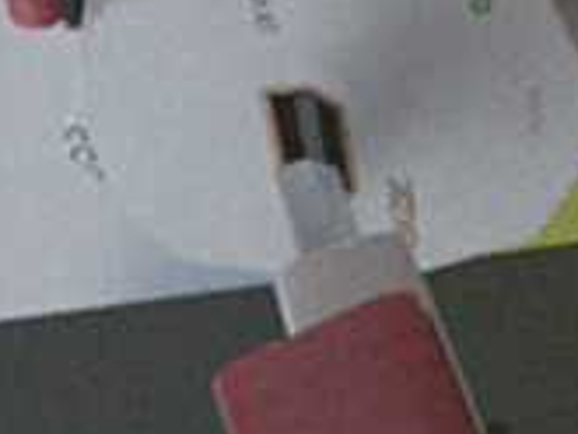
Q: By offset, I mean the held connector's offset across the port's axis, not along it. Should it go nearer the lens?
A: Yes
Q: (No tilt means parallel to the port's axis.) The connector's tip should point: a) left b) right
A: b
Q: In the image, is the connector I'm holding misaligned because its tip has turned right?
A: No
